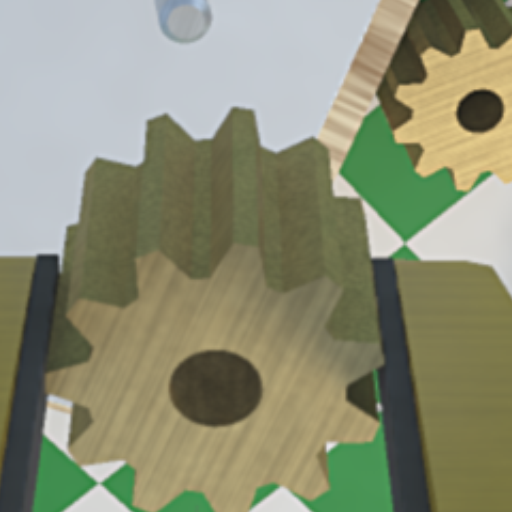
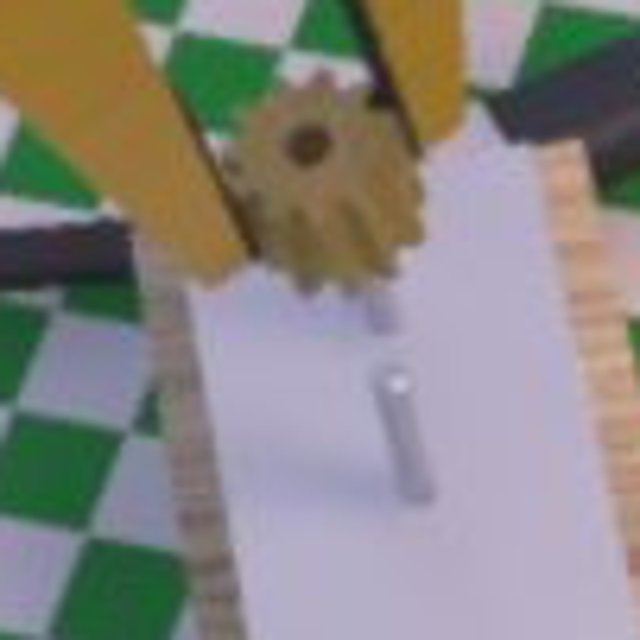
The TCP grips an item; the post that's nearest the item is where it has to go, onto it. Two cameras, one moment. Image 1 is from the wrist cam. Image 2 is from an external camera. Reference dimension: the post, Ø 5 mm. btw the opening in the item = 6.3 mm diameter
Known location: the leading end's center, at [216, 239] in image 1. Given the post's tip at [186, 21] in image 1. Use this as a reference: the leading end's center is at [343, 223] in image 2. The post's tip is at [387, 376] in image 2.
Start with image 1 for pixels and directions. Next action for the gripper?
Swing the item's back end 6° right, pivoting on its leading end. Move the item 1.5 mm right and 2.1 mm to the near side. Then guide it straight on.
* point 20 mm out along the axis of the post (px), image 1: [206, 110]
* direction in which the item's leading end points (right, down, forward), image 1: [0.02, -0.46, 0.89]
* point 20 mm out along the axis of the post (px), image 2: [363, 291]
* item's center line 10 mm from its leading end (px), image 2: [324, 183]
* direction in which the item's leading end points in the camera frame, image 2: [0.09, 0.39, 0.92]
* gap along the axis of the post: 38.4 mm
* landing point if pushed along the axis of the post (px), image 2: [390, 391]
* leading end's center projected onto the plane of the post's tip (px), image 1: [175, 45]
